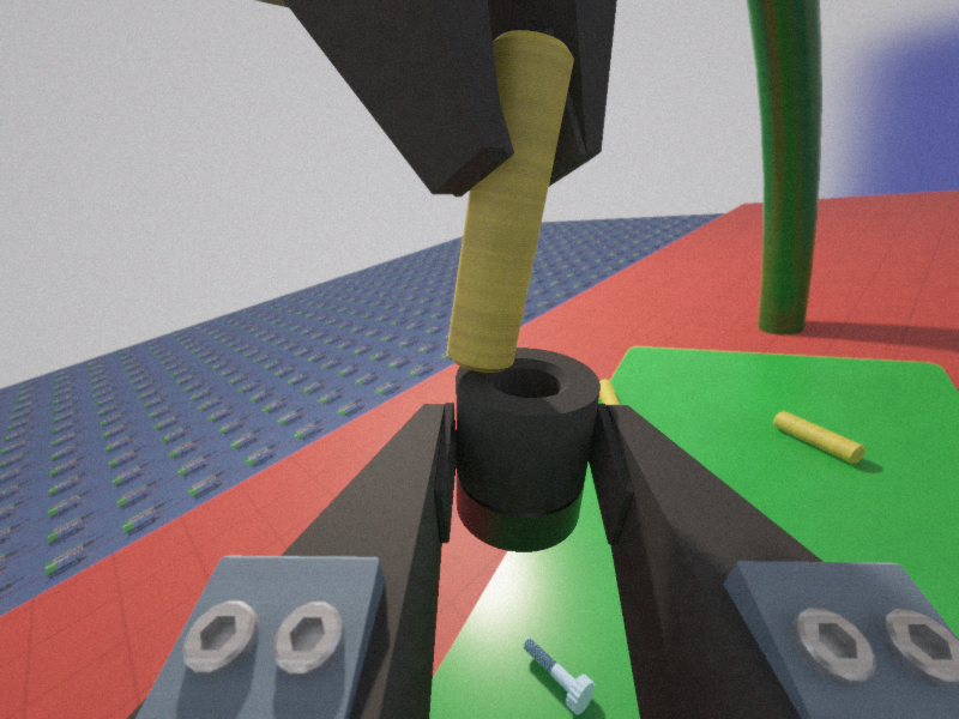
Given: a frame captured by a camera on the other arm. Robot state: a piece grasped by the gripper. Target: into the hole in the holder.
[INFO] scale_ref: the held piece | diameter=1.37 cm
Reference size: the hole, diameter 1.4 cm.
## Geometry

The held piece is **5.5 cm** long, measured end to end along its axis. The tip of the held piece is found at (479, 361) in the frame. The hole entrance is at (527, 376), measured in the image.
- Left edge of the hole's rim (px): (493, 374)
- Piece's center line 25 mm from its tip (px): (500, 235)
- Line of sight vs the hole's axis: 62.6 degrees
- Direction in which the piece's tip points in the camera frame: [-0.16, 0.93, 0.34]
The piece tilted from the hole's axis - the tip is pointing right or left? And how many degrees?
7.5 degrees left
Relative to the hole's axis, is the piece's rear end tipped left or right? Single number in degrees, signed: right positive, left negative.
7.5
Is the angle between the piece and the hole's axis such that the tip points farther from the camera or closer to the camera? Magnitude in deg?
6.5 degrees closer
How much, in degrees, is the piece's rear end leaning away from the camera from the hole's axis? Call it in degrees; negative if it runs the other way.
6.5
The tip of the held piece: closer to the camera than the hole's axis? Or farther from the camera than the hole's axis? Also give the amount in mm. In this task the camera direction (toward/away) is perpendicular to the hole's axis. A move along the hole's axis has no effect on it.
1 mm farther
